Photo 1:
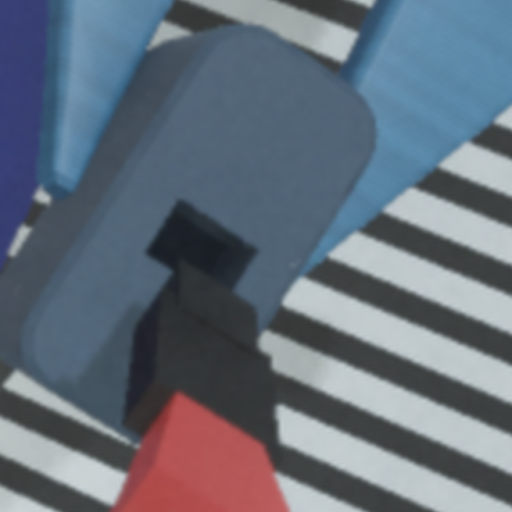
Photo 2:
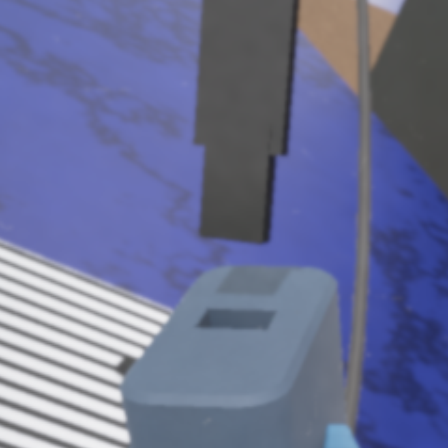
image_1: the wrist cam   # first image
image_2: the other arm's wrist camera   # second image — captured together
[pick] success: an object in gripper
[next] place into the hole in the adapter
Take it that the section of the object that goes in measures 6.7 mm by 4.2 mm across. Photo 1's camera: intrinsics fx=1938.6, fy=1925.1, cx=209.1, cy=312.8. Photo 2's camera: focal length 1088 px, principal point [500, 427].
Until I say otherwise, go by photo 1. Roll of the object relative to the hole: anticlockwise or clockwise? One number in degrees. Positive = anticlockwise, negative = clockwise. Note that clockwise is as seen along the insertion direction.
1

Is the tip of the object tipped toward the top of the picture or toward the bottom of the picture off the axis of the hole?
up

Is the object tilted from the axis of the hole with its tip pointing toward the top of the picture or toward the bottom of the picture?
up

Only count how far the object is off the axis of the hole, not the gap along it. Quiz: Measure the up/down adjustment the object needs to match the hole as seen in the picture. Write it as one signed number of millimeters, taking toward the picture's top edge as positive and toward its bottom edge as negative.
+3.5 mm

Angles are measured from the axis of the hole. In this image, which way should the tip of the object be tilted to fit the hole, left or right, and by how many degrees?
Left, 15 degrees

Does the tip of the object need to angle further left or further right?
Further left

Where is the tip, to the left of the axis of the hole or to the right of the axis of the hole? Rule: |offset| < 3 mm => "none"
none
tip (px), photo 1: [203, 304]
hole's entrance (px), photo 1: [202, 252]
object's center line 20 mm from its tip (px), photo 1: [202, 390]
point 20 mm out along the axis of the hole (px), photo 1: [276, 266]
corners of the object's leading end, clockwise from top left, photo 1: [181, 257], [256, 305], [224, 349], [150, 302]
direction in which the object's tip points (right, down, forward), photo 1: [0.00, -0.29, 0.96]
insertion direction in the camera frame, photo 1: [-0.26, -0.08, 0.96]
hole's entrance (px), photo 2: [236, 318]
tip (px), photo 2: [235, 240]
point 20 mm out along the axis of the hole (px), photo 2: [214, 132]
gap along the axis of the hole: 7.3 mm
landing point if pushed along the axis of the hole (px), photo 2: [242, 303]
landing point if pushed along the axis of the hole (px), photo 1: [179, 297]

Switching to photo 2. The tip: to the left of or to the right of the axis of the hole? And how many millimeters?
0.8 mm right

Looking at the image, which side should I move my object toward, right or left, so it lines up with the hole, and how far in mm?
Left, 0.8 mm

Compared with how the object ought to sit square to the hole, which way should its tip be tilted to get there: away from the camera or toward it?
Away from the camera
